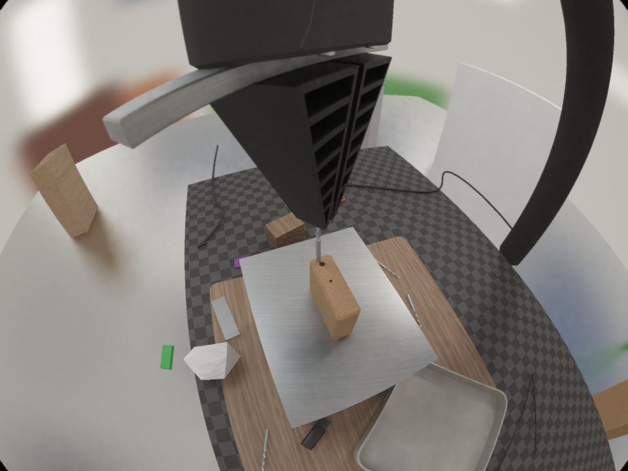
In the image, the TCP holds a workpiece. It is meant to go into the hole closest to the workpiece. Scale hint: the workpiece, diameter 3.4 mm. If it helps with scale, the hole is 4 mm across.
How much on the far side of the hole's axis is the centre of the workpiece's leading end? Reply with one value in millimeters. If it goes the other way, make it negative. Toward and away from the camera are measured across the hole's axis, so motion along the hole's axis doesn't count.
+1.5
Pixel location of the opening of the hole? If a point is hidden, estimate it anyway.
(322, 264)
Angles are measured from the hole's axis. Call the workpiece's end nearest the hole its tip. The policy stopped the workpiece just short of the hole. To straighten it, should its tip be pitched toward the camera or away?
Its tip should be pitched toward the camera.
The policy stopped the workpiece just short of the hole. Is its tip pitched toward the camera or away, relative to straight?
Its tip is pitched away from the camera.
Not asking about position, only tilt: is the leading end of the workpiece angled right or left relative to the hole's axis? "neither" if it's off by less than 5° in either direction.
neither
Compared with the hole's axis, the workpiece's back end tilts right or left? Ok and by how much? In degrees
Left, 1.6°
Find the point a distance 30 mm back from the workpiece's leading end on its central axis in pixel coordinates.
(317, 232)
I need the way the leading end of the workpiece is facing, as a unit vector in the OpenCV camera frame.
[0.02, 0.64, 0.77]
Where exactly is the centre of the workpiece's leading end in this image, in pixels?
(318, 260)
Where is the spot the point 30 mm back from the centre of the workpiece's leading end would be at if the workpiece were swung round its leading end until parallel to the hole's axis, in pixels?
(319, 230)
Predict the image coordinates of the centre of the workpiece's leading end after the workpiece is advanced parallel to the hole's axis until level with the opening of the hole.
(318, 262)
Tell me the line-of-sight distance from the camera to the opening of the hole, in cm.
16.4 cm
